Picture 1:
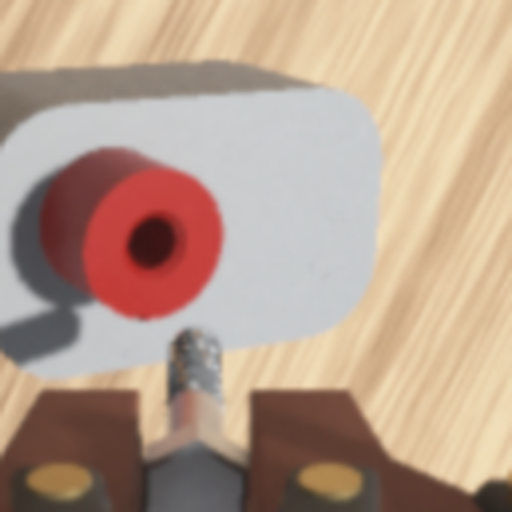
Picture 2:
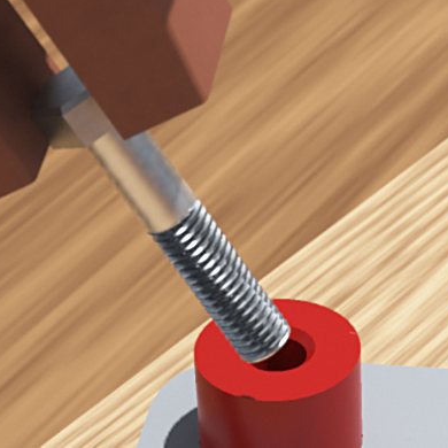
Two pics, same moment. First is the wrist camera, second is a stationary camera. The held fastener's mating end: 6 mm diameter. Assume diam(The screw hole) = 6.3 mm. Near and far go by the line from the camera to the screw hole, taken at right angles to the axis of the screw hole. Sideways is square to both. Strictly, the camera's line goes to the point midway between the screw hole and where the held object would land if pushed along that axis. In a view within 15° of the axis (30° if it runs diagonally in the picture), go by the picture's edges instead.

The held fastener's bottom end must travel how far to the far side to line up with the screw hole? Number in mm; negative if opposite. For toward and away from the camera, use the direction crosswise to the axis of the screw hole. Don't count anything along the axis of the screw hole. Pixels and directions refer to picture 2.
10.0
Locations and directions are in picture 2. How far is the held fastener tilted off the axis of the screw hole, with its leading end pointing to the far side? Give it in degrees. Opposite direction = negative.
-3.7
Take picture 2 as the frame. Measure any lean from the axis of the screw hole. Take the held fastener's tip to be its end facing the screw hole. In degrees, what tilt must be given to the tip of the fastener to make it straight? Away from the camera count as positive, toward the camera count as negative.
+3.7°
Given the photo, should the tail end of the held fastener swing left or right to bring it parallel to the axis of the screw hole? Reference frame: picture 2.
Right
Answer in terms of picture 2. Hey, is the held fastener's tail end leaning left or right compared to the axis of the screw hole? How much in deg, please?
29.0 deg left
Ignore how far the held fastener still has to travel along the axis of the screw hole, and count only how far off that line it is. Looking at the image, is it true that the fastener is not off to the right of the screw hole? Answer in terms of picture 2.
Yes
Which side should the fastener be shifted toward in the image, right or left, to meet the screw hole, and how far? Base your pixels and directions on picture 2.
Right, 1.1 mm
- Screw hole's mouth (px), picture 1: (155, 245)
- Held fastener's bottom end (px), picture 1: (194, 350)
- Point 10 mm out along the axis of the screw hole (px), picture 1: (198, 268)
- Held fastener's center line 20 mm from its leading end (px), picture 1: (194, 426)
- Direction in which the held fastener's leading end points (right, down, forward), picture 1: [0.00, -0.34, 0.94]
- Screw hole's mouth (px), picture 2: (277, 348)
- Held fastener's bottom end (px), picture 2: (266, 343)
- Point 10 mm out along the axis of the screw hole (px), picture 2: (274, 272)
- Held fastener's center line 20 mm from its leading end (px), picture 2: (159, 197)
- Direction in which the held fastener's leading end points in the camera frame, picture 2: [0.49, 0.75, 0.44]
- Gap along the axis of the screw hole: 8.3 mm
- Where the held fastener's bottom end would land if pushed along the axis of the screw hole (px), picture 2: (269, 407)
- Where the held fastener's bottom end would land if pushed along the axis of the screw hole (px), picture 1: (159, 327)
